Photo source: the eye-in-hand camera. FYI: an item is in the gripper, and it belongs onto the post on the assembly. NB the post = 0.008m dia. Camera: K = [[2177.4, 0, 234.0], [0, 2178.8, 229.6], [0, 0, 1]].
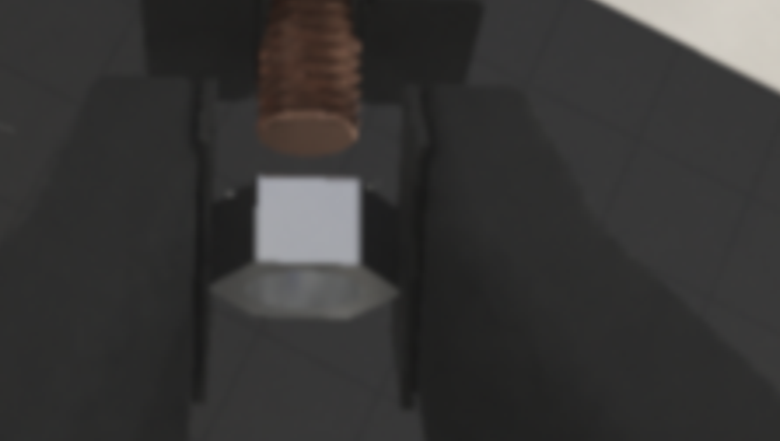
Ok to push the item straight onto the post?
Yes. It's lined up and straight, so push it straight on.
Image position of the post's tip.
(307, 137)
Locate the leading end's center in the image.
(305, 206)
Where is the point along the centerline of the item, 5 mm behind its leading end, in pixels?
(304, 268)
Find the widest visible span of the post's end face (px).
99
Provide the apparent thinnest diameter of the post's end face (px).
38
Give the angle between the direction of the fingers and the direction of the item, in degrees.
50
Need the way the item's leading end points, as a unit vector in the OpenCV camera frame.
[0.03, -0.94, 0.34]
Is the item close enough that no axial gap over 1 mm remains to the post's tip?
No
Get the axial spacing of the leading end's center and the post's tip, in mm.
6
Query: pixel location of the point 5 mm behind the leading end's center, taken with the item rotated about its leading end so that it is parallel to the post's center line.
(304, 268)
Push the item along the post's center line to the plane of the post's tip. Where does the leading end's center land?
(307, 137)
